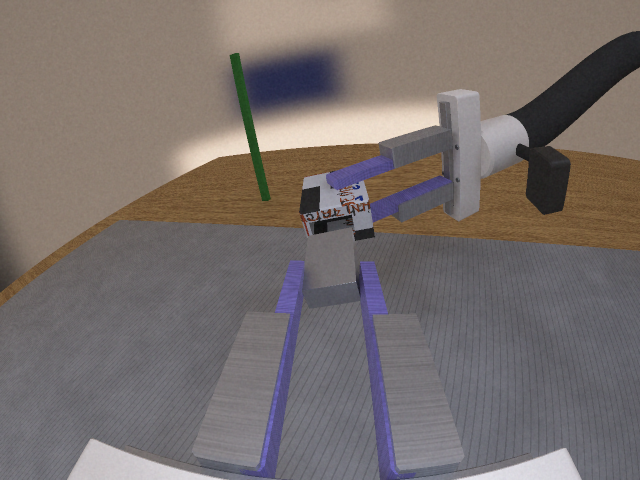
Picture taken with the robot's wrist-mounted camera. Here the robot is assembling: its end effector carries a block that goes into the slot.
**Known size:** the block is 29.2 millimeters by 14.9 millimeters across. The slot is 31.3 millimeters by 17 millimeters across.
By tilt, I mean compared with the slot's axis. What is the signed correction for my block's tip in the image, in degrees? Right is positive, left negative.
-2°
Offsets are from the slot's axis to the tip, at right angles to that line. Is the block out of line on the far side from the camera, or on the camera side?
On the camera side, 4.6 mm.
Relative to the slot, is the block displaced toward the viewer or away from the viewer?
Toward the viewer
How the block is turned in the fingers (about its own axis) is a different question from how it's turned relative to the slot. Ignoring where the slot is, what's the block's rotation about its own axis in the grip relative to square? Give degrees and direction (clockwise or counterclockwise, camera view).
14° counterclockwise
